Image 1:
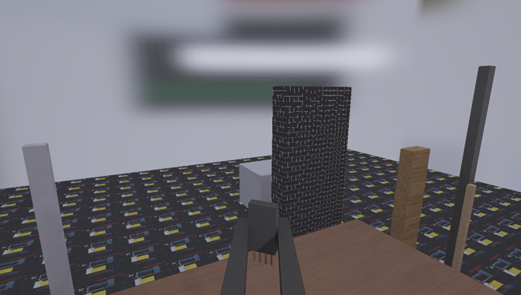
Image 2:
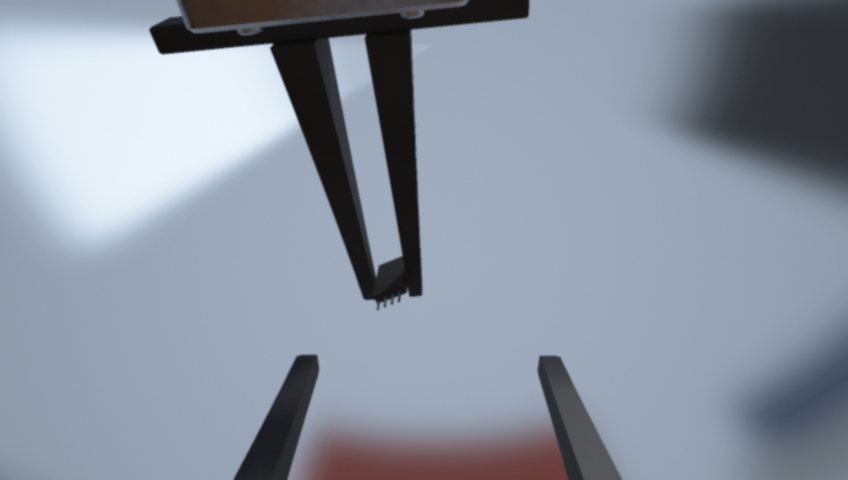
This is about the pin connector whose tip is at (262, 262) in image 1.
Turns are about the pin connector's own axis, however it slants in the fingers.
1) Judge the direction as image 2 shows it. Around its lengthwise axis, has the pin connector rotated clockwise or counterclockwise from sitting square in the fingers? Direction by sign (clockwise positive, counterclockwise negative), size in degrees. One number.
-19

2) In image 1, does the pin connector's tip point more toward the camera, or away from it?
away

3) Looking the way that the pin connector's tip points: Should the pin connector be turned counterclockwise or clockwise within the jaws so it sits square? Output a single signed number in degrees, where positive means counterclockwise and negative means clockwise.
19

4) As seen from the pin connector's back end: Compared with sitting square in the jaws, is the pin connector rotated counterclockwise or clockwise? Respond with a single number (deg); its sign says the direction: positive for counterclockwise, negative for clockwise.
-19

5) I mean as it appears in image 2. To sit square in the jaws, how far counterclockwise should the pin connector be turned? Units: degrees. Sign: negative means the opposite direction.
-19
